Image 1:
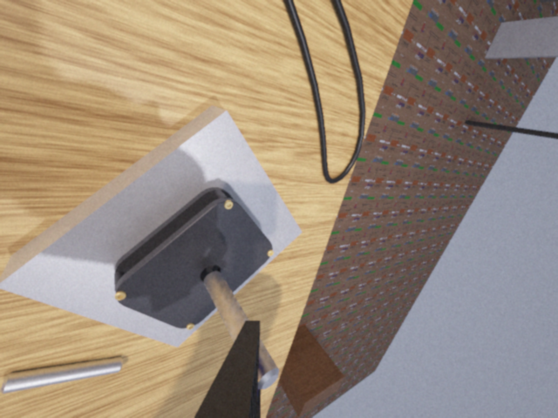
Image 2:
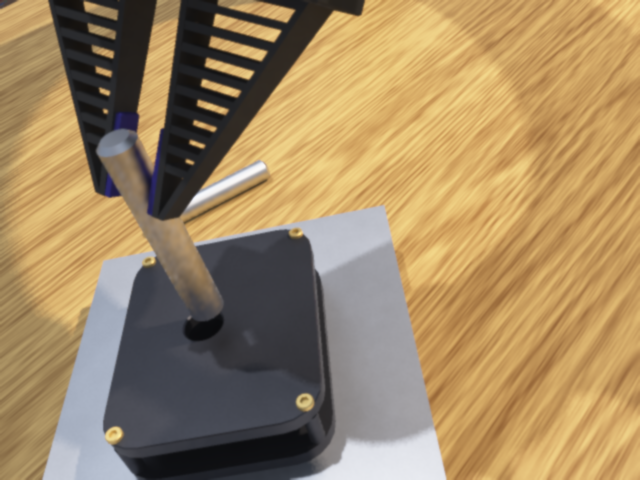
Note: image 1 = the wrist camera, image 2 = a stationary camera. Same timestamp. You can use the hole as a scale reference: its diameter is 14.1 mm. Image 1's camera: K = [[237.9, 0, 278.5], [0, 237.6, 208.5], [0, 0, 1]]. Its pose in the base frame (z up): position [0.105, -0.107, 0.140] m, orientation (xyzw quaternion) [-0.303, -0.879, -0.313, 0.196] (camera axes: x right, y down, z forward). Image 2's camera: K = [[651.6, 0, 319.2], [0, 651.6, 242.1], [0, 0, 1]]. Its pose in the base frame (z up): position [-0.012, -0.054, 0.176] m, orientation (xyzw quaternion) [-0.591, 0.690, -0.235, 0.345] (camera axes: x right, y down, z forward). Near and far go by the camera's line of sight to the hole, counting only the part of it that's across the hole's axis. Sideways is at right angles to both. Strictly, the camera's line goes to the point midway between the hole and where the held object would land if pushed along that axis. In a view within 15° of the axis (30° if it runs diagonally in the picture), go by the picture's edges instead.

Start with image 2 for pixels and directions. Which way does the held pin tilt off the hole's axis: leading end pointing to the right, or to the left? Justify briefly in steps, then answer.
Leading end at [208, 310]
50 mm back along its center line: [147, 198]
If it were straight, that would be at [155, 195]
The difference has a component of 8.3 px to the left
At about 3.54 px/mm, that's 8.3 / 3.54 = 2.3 mm
Its tail end leans asin(2.3 / 50) = 3° that way, so its leading end points to the right
=> right
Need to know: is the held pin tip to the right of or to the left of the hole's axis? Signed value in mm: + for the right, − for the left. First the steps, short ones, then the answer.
Leading end at [208, 310], hole at [203, 324]
Gap along the axis ≈ 7.2 mm
Pushed straight in, it lands at [215, 324]
Its miss has a component of 10.6 px to the right
Scale that way ≈ 2.95 px/mm
Offset = 10.6 / 2.95 = 3.6 mm
=> 3.6
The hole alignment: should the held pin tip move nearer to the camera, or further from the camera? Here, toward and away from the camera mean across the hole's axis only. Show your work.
Image 2: leading end at [208, 310], hole at [203, 324]
Image 1: leading end at [211, 277], hole at [210, 274]
Let g be the gap along the axis, d the offset away from image 2's camera, and s the offset to the right in image 2
s ≈ 3.6 mm
In image 2 it looks 3.3 mm out along the axis: 0.72 g + 0.69 d - 0.01 s = 3.3
In image 1 it looks -0.2 mm across the axis (right is positive): -0.77 d - 0.64 s = -0.2
Solving: g = 7.3 mm, d = -2.7 mm
=> further
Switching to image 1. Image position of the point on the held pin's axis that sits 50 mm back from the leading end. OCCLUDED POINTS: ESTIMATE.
[247, 342]
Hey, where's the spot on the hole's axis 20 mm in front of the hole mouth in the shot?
[221, 294]
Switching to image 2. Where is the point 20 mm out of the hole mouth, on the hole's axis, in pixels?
[184, 284]
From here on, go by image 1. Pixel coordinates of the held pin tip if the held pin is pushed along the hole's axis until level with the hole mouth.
[208, 270]
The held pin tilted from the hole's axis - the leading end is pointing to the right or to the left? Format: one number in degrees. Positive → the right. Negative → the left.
-1
